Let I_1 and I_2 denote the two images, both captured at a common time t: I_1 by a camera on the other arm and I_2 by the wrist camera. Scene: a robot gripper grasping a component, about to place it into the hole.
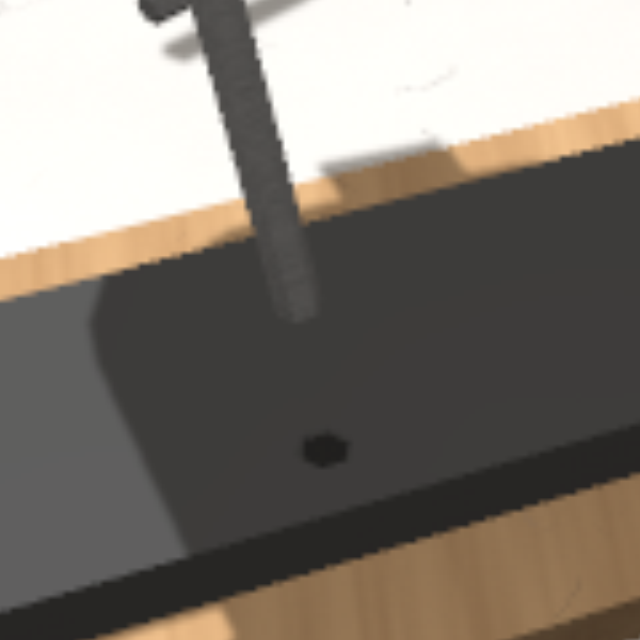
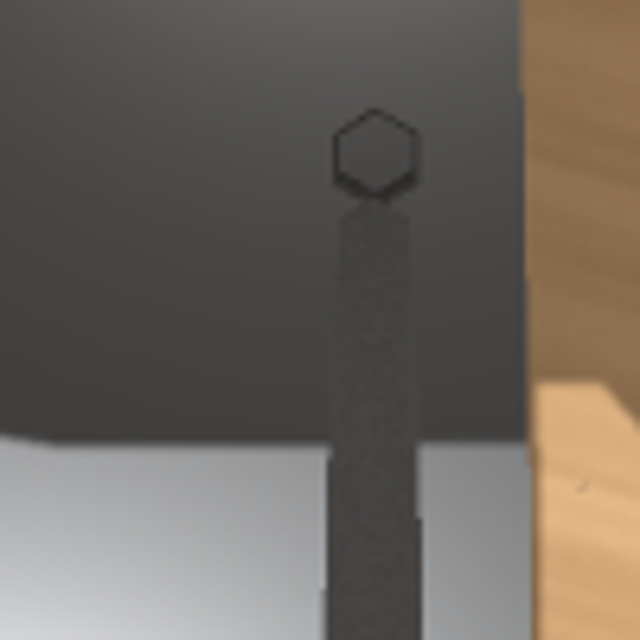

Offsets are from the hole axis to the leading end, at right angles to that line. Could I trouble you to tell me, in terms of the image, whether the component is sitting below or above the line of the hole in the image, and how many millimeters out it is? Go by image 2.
Below, 1.7 mm

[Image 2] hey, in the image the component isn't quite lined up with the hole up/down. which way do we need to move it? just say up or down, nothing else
up

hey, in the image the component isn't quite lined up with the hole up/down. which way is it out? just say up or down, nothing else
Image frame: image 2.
down

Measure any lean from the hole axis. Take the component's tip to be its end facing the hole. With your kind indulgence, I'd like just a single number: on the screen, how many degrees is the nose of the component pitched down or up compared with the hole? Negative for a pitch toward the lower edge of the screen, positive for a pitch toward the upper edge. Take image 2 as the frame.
+11°

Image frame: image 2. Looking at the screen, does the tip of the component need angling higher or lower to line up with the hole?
Lower
